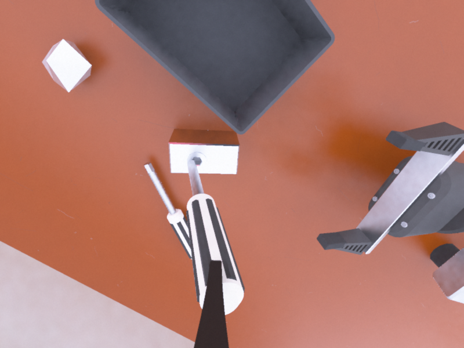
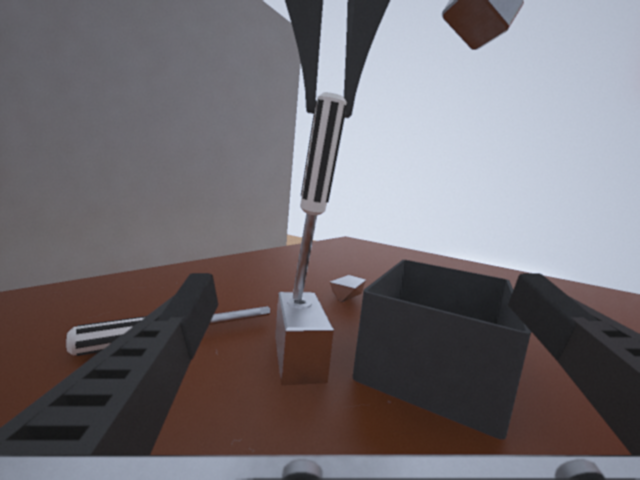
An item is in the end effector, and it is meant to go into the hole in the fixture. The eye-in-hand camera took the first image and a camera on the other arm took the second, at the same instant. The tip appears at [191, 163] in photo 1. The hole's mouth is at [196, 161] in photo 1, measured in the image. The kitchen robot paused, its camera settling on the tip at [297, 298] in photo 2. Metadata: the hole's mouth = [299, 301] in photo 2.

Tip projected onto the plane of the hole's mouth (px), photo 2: [297, 299]
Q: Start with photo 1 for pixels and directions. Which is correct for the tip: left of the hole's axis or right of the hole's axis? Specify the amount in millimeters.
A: Left, 5 mm
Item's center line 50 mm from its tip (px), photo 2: [307, 239]
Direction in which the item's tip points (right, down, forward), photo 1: [-0.24, -0.43, 0.87]
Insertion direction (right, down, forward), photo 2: [-0.10, 0.98, 0.17]
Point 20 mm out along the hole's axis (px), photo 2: [302, 277]
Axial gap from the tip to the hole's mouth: 1 mm
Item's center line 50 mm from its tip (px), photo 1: [197, 188]
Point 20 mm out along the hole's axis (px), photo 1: [195, 171]
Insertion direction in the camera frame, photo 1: [-0.08, -0.48, 0.87]
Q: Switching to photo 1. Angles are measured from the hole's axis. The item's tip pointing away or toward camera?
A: away
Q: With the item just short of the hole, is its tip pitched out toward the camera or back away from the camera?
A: Back away from the camera
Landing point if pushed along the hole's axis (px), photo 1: [191, 163]
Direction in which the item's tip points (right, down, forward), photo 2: [-0.18, 0.93, 0.31]
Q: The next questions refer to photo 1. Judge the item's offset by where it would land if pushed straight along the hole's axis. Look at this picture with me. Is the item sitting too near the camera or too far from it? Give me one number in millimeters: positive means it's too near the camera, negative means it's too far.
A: -2 mm
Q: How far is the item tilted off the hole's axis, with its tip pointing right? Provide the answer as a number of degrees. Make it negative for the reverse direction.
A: -8.6
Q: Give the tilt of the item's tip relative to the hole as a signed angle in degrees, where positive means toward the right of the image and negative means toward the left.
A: -8.6°
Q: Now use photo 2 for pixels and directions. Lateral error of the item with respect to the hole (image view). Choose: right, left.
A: Left
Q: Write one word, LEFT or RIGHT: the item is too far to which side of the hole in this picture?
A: LEFT
